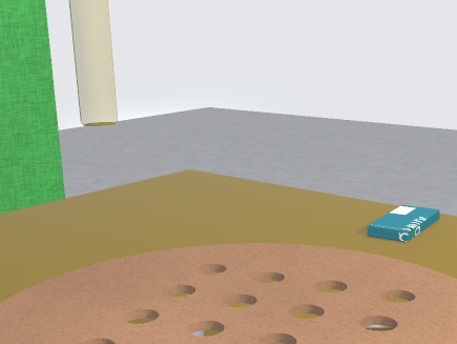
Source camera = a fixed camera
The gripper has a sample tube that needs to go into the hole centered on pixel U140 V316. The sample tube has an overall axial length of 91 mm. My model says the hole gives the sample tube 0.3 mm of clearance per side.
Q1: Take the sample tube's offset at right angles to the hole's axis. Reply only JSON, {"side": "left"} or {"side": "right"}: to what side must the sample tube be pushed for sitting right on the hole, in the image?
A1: {"side": "right"}
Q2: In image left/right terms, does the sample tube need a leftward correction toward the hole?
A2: No
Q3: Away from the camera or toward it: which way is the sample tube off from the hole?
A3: away
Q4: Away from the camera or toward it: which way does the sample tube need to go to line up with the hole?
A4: toward
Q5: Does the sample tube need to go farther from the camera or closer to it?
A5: Closer to the camera, by 3 mm.
